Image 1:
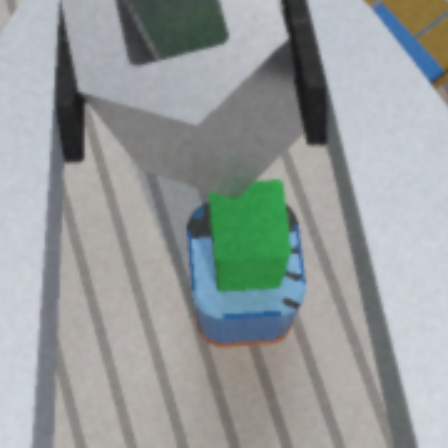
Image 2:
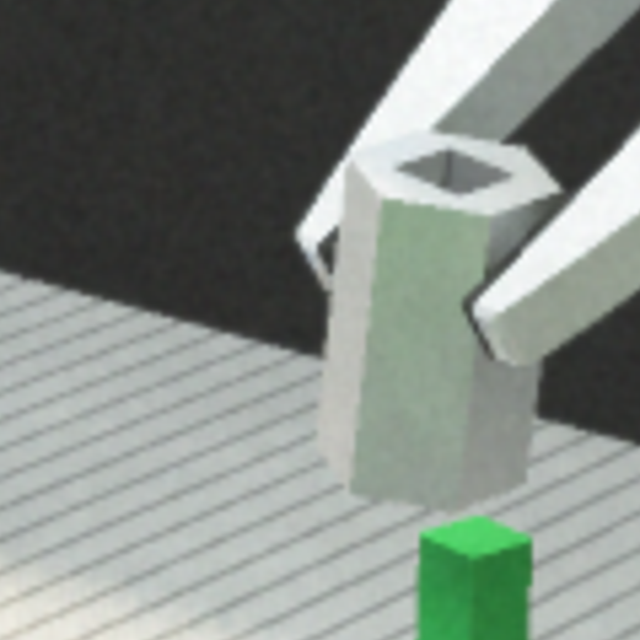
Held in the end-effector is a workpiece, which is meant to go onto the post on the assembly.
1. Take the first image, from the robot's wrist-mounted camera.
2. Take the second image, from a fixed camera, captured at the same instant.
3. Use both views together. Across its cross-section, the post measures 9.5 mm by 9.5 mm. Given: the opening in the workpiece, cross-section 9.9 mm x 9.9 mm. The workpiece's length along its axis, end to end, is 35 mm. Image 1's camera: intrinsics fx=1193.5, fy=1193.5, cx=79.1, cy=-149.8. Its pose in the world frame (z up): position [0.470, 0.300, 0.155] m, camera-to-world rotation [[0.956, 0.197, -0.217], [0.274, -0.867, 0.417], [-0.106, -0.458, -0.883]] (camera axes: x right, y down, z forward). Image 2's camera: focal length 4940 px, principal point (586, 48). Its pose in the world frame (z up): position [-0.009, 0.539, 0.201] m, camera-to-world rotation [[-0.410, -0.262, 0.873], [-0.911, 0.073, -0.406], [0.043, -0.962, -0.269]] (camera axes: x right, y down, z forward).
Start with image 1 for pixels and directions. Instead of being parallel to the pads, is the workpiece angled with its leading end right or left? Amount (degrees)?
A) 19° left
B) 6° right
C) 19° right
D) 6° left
B
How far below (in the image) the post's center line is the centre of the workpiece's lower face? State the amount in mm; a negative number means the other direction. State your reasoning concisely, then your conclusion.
Leading end at (212, 103), post at (249, 219)
Gap along the axis ≈ 11.9 mm
Pushed straight on, it lands at (213, 128)
Its miss has a component of 92.0 px up in the image
Scale that way ≈ 7.87 px/mm
Offset = 92.0 / 7.87 = 11.7 mm
Answer: -11.7
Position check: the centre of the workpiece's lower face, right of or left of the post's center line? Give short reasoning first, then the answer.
Leading end at (212, 103), post at (249, 219)
Gap along the axis ≈ 11.9 mm
Pushed straight on, it lands at (213, 128)
Its miss has a component of 31.2 px left
Scale that way ≈ 7.81 px/mm
Offset = 31.2 / 7.81 = 4.0 mm
Answer: left
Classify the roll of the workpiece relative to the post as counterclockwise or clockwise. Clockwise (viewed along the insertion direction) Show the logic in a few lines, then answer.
Across its leading end, its midline runs from (131, 124) to (294, 83)
Matched to the post, that would run from (130, 112) to (296, 95)
So it's rolled about 8° counterclockwise
Answer: counterclockwise
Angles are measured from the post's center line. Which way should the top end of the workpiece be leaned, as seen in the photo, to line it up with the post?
Right
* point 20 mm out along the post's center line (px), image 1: (253, 186)
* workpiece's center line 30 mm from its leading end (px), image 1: (176, 24)
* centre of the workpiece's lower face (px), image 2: (420, 467)
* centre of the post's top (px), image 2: (476, 536)
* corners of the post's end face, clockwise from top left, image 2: (416, 532), (479, 514), (535, 539), (472, 557)
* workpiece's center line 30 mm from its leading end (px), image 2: (449, 216)
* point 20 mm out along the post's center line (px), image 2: (482, 368)
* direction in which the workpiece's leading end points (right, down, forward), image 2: [-0.12, 0.93, 0.35]
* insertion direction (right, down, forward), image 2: [-0.04, 0.96, 0.27]
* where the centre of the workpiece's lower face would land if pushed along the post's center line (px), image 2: (416, 568)
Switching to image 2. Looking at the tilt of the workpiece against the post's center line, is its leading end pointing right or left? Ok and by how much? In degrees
left, 4°
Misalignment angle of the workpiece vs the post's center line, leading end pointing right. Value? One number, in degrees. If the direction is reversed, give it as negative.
-4
